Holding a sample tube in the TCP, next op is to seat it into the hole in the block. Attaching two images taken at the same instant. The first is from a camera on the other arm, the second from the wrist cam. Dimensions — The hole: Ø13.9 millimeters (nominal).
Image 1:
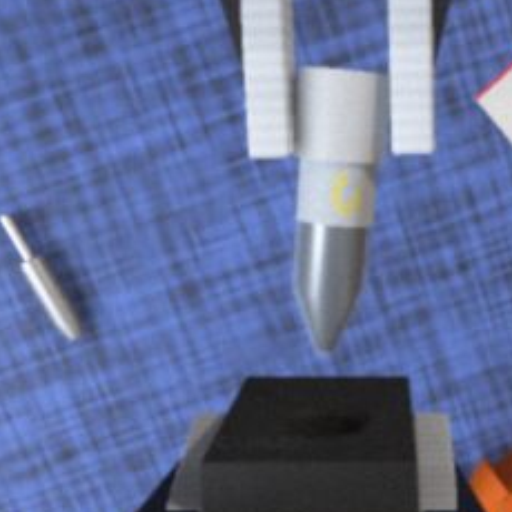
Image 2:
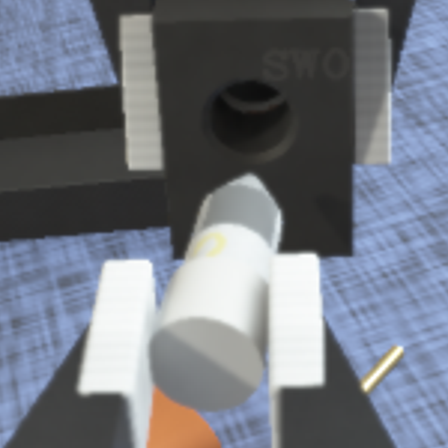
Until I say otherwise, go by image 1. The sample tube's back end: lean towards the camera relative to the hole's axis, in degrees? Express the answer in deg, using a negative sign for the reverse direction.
1
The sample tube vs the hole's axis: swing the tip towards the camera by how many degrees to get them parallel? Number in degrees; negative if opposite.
1
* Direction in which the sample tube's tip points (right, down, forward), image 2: [0.11, -0.46, 0.88]
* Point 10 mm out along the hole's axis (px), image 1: [322, 363]
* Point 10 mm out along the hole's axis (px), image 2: [247, 150]
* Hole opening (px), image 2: [250, 121]
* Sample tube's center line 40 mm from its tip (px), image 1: [342, 118]
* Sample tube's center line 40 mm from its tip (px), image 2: [212, 331]
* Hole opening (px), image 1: [323, 421]
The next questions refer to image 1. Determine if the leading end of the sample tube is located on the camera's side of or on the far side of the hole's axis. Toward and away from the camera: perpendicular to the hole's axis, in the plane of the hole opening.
Far side
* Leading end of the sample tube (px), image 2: [249, 183]
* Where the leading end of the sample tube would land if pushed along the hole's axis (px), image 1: [325, 409]
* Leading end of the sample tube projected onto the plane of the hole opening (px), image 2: [252, 153]
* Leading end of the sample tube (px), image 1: [324, 354]
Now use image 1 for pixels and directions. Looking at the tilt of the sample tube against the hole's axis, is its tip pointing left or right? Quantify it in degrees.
Left, 5°
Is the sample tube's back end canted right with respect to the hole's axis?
Yes
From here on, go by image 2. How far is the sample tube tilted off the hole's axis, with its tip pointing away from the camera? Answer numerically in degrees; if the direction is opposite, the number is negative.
0
